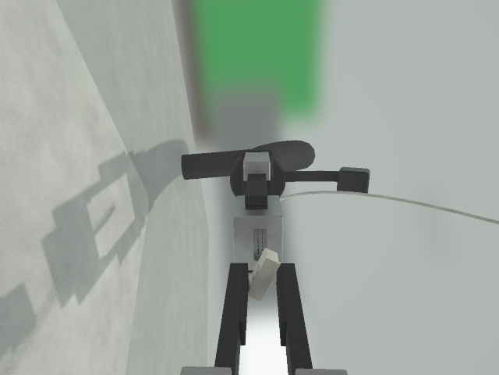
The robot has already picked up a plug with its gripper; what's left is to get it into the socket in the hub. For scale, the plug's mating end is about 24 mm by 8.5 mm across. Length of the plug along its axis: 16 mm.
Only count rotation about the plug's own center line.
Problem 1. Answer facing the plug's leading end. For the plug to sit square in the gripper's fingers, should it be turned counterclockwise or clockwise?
Clockwise
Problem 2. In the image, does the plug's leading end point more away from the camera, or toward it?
Away
